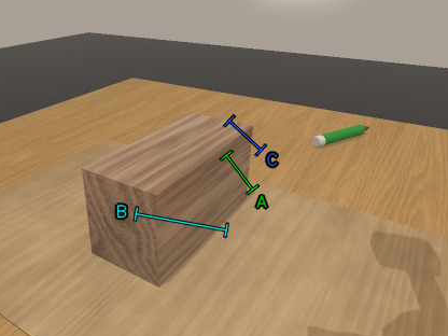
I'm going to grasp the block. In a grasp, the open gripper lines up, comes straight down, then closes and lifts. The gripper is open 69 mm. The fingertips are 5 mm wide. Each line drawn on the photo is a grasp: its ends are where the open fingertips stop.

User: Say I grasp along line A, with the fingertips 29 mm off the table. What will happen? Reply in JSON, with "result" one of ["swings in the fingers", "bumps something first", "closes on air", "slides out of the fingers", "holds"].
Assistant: {"result": "slides out of the fingers"}
